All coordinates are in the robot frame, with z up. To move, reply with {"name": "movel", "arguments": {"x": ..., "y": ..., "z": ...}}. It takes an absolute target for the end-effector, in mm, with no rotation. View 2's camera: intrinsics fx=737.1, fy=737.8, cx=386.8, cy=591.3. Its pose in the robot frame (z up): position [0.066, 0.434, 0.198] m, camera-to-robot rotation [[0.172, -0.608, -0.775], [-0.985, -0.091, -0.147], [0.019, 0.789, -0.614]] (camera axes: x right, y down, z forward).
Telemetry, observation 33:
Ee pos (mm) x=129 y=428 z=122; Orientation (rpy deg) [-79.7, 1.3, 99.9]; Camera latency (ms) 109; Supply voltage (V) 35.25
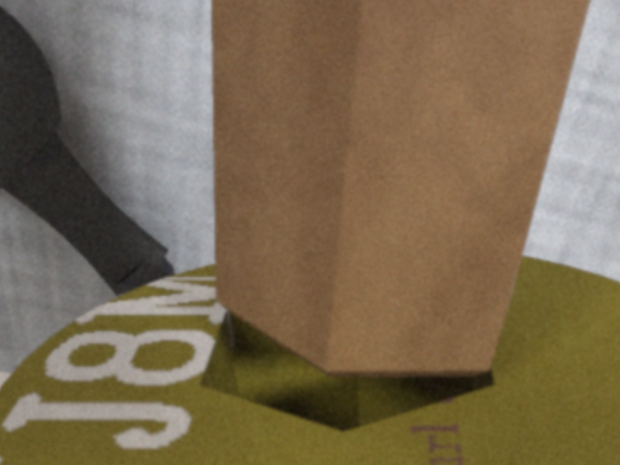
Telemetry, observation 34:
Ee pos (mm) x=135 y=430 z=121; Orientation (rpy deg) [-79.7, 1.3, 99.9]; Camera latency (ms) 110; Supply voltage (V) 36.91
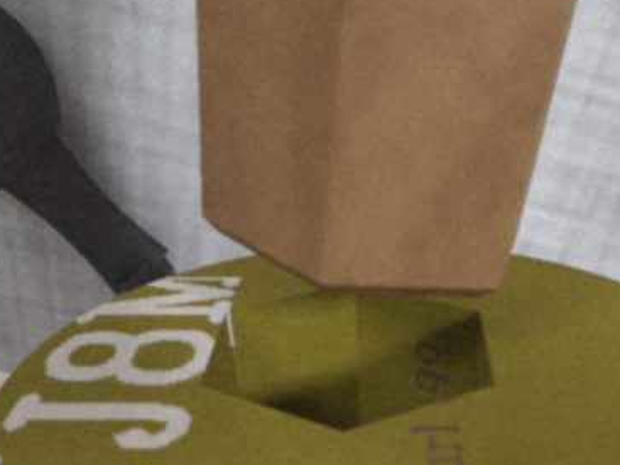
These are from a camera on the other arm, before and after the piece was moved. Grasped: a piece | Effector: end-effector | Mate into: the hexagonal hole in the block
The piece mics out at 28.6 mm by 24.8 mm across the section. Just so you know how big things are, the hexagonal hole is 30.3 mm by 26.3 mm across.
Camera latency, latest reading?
110 ms
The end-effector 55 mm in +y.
{"name": "movel", "arguments": {"x": 135, "y": 485, "z": 121}}
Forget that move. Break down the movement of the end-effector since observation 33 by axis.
x=6 y=2 z=-1
